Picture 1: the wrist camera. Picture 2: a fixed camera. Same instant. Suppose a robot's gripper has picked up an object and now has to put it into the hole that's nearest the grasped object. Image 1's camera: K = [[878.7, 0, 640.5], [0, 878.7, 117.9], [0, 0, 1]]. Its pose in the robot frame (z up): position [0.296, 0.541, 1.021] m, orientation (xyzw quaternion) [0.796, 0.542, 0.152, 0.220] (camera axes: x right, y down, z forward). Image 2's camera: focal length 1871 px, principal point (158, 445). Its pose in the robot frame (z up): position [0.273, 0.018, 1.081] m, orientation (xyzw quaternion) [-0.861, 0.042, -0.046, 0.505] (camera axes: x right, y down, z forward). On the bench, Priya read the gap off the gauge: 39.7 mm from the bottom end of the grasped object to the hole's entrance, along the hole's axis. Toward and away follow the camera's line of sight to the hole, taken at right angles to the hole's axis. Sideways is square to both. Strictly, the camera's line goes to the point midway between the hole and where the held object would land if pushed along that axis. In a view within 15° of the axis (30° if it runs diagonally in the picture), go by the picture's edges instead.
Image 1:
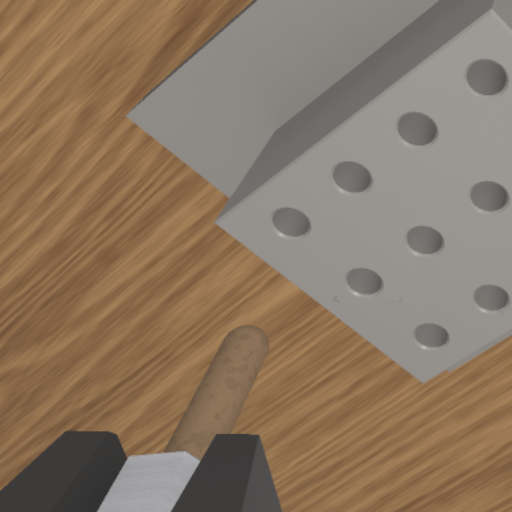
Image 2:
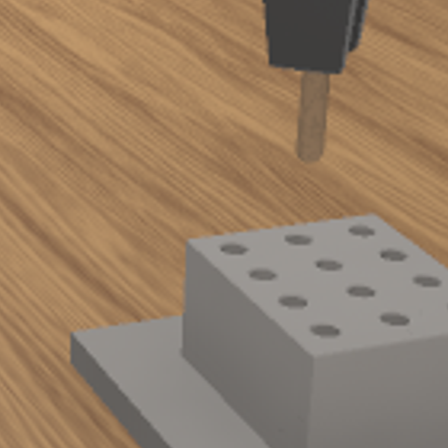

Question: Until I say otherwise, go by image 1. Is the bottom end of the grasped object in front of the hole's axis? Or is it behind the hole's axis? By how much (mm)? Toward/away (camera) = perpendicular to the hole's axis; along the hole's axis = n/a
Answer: Behind, 4.1 mm
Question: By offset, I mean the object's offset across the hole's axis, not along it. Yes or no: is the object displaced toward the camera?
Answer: No
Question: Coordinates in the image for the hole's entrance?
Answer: (351, 178)
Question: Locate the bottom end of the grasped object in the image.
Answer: (253, 331)
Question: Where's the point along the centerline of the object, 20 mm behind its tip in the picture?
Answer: (201, 435)
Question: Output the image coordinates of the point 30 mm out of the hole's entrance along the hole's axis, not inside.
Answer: (301, 281)
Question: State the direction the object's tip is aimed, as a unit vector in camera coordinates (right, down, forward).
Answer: [-0.02, -0.52, 0.86]
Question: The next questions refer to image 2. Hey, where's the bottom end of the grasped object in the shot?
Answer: (308, 162)
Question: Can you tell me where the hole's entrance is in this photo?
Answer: (293, 301)
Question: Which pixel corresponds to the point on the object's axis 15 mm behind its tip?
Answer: (313, 103)
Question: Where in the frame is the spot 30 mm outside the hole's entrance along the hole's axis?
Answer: (302, 191)
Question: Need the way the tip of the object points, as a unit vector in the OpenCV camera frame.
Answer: [-0.04, 0.88, 0.47]
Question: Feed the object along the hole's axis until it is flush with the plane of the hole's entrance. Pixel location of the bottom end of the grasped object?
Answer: (297, 309)
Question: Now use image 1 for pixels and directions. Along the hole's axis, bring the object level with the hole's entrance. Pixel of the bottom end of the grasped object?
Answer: (328, 186)
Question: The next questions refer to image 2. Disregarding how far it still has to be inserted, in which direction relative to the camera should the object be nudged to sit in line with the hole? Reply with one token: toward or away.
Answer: away
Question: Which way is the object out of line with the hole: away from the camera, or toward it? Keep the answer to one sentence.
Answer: It is out of line toward the camera.
